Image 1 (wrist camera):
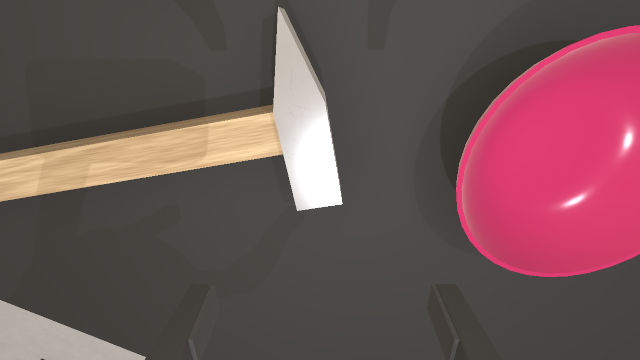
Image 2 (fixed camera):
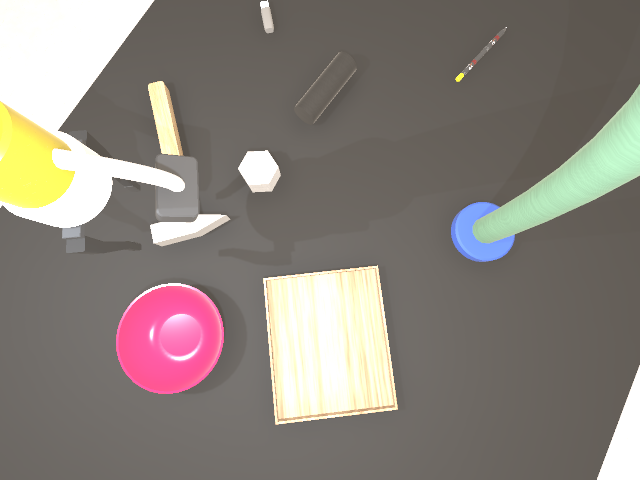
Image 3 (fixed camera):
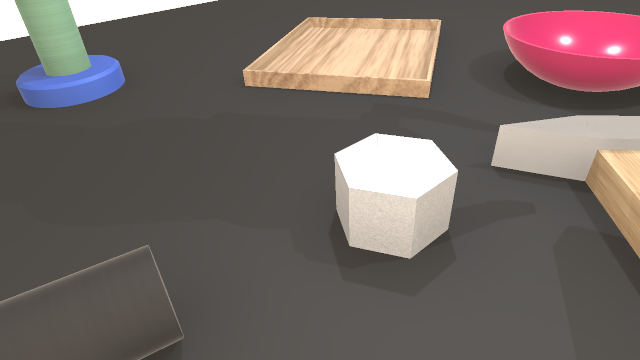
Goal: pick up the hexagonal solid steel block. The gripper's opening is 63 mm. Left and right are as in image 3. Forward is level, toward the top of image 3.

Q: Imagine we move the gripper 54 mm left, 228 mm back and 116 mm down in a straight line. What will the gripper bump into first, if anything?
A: The hammer
